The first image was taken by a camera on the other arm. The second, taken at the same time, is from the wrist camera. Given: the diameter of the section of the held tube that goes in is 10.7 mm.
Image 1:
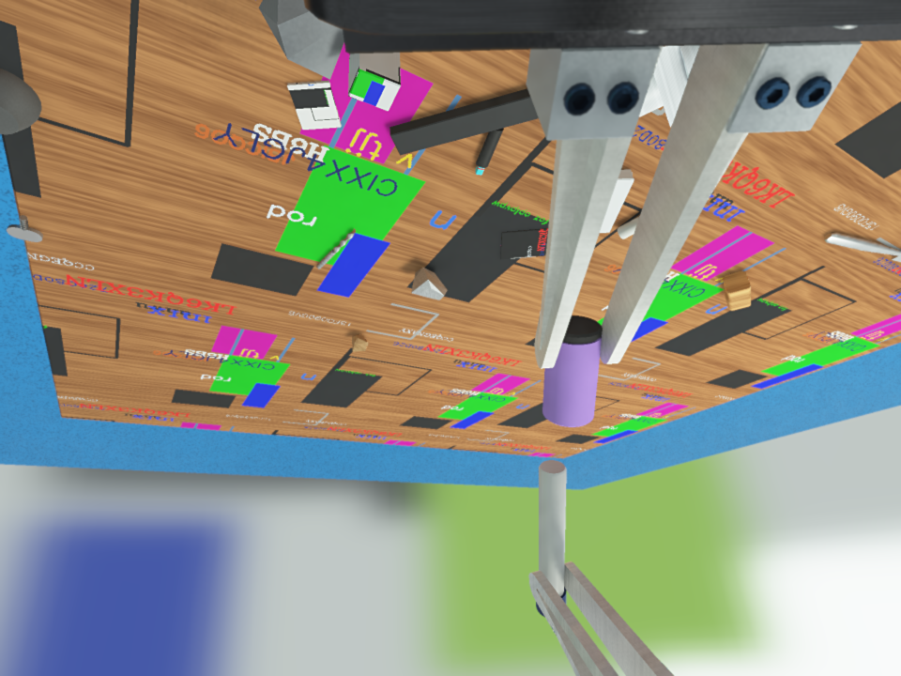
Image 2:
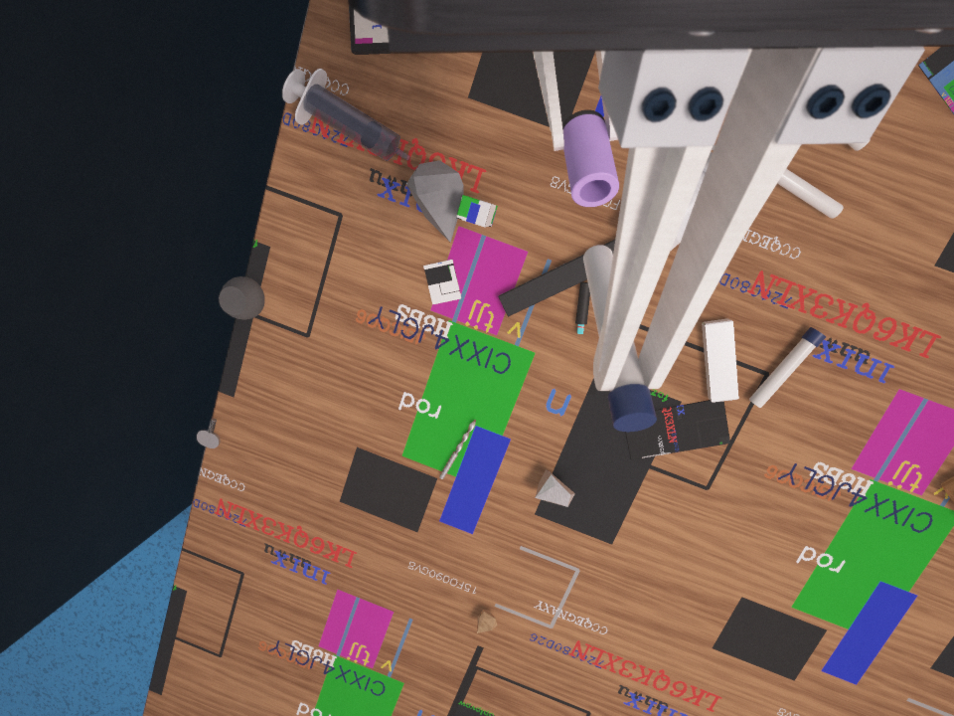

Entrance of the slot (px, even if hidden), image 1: (567, 413)
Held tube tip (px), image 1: (552, 466)
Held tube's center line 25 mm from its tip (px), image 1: (551, 520)
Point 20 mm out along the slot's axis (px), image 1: (564, 458)
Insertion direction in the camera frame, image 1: [-0.03, -0.91, -0.41]
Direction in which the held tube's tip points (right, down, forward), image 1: [-0.05, -0.95, -0.31]
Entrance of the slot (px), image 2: (595, 191)
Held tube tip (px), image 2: (597, 254)
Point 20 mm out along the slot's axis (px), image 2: (603, 231)
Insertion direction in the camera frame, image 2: [-0.05, -0.89, 0.45]
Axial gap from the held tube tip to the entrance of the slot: 26.8 mm
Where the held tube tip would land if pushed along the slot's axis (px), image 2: (587, 199)
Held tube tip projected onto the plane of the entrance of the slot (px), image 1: (556, 408)
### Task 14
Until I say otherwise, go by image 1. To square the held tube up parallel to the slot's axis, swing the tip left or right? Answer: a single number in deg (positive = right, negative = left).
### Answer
3
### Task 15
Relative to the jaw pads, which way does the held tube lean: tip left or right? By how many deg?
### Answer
1° right
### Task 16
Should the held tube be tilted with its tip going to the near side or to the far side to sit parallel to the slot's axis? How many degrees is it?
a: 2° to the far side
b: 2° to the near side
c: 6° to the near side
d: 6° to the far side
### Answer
c
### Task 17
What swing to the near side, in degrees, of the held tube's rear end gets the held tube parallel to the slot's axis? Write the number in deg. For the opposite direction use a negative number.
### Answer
-6
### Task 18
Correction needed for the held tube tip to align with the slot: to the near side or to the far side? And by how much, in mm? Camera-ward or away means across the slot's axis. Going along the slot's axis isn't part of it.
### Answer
2.8 mm to the near side
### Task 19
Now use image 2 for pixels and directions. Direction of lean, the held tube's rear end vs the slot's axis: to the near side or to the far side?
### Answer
Near side
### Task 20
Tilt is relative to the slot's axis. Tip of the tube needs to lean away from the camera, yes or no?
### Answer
No
